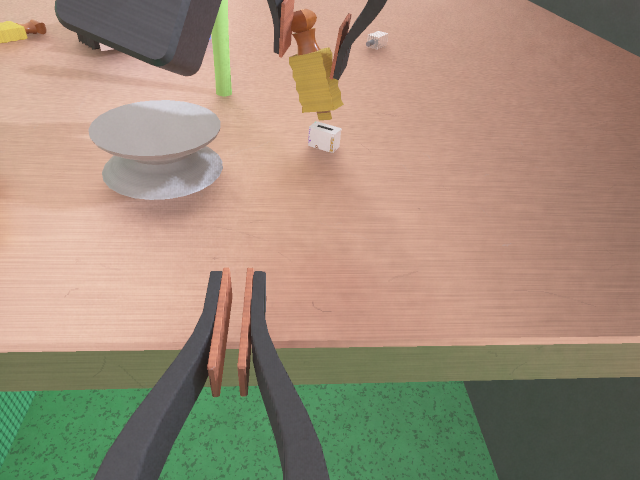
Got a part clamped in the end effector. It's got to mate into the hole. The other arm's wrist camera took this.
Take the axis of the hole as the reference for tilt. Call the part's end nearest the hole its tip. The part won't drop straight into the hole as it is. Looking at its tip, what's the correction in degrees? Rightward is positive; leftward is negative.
-19°

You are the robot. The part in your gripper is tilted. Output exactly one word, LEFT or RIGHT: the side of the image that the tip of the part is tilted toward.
RIGHT

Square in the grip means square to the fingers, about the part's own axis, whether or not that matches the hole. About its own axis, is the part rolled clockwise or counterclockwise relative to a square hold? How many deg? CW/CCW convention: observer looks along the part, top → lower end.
Unclear from this view: somewhere between 41 degrees clockwise and 10 degrees clockwise. I'd look again from closer, or from another side.

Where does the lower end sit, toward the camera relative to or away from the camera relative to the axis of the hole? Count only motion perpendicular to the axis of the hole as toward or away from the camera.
away

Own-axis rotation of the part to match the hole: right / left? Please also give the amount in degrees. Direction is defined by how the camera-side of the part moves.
Can't tell exactly from this view: somewhere between 2 degrees right and 33 degrees right. A closer look or another angle would help.

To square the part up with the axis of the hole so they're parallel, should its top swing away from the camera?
no

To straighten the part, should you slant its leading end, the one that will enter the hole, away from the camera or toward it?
away

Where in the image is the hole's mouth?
(325, 127)

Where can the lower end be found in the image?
(325, 119)

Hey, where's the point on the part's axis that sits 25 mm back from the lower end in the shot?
(315, 80)

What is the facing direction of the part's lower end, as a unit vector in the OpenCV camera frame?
[0.25, 0.84, 0.48]

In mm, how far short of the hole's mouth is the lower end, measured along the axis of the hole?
4 mm

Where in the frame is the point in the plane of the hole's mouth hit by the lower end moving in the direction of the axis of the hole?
(324, 125)
